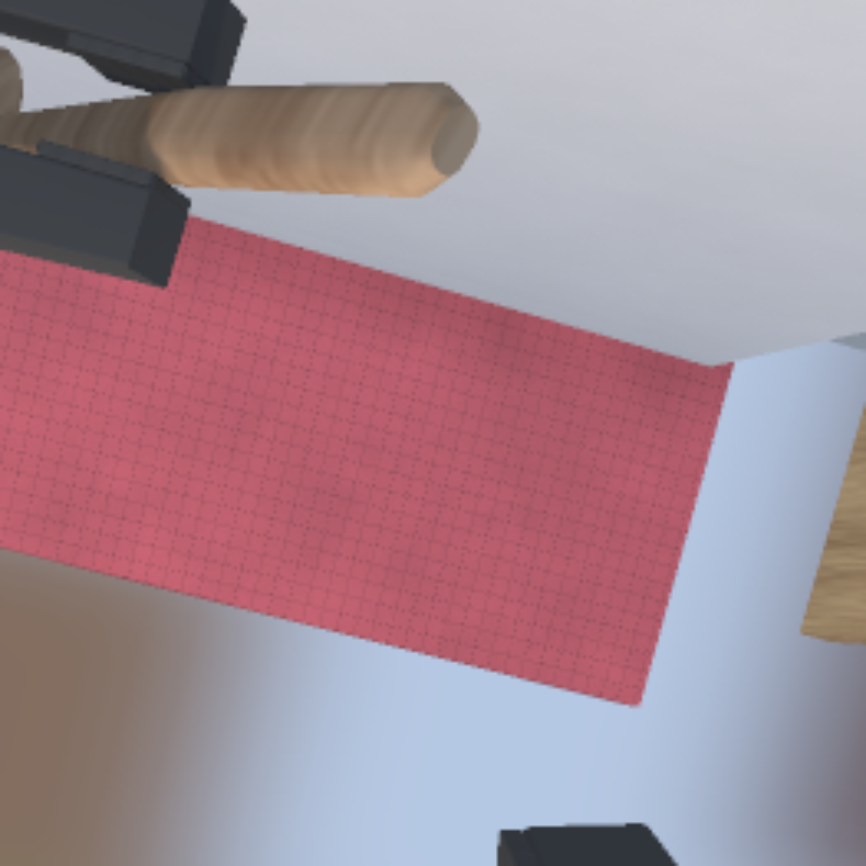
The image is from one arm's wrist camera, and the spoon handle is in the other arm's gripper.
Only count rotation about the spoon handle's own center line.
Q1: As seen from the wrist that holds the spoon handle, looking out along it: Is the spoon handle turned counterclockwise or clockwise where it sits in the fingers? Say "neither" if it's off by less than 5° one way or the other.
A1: counterclockwise

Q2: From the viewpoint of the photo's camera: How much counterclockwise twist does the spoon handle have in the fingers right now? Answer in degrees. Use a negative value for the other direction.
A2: -18

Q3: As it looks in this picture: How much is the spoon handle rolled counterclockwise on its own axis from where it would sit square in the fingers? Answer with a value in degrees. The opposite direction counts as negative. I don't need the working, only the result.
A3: -18
